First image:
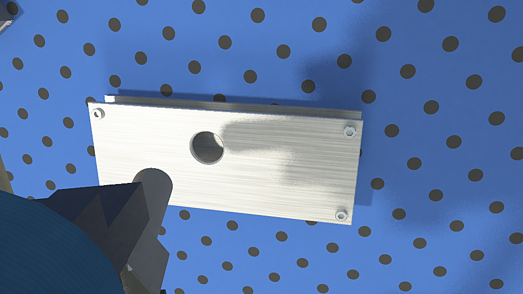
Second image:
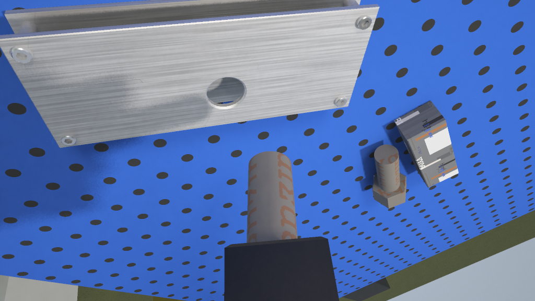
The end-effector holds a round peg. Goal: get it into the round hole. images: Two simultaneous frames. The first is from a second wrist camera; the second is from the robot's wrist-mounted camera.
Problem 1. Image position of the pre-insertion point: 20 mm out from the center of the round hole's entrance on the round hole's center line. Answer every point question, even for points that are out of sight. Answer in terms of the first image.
x=192, y=163
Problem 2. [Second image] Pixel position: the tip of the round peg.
x=269, y=165
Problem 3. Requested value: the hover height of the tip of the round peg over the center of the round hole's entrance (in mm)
41.7 mm
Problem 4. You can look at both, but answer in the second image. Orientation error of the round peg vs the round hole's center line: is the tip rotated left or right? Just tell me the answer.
Right
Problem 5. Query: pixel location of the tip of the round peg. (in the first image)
x=153, y=185
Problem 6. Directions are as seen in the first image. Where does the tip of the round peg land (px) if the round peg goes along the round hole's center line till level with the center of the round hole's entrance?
x=190, y=148
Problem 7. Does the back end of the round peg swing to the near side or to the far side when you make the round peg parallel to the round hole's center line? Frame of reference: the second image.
Far side
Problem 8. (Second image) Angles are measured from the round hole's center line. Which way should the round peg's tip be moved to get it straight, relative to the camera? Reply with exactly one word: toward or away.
toward
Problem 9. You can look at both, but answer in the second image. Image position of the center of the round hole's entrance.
x=226, y=93
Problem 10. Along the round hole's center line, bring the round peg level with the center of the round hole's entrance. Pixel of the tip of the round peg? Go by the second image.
x=245, y=89
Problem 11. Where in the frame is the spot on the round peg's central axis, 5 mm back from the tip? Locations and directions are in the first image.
x=150, y=191
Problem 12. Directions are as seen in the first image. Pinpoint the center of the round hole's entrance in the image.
x=206, y=147
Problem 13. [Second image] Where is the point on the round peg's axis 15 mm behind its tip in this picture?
x=270, y=200
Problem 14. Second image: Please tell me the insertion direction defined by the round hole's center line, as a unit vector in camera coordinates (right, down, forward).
[-0.25, -0.76, 0.61]
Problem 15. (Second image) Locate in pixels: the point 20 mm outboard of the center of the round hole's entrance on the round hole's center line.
x=235, y=127
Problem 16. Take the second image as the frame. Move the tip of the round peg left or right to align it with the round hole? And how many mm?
Left, 8.2 mm
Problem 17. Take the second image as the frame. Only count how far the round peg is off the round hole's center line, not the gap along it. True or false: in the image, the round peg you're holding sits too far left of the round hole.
False
